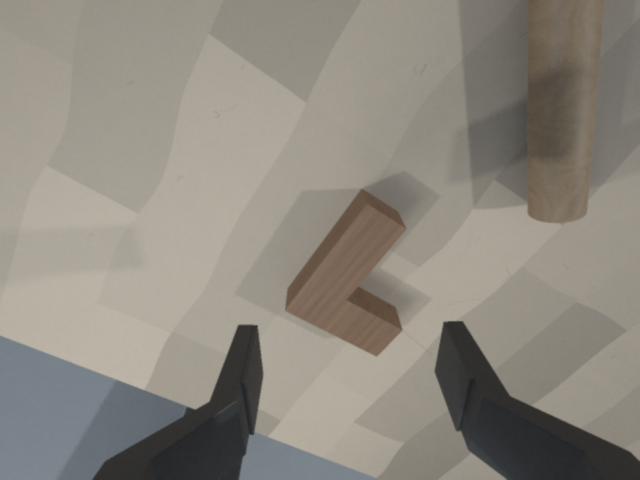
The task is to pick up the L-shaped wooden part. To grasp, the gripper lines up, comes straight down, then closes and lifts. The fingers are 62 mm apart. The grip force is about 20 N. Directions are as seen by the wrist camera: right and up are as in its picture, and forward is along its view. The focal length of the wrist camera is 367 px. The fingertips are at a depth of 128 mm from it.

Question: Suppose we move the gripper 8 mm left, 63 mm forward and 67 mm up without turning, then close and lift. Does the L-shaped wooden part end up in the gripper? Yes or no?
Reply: No

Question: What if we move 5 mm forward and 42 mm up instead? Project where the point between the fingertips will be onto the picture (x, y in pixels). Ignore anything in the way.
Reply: (348, 228)

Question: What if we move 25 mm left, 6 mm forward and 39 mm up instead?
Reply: (278, 237)

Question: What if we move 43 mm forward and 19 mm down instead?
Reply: (342, 361)

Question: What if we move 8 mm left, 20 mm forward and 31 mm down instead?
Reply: (326, 410)
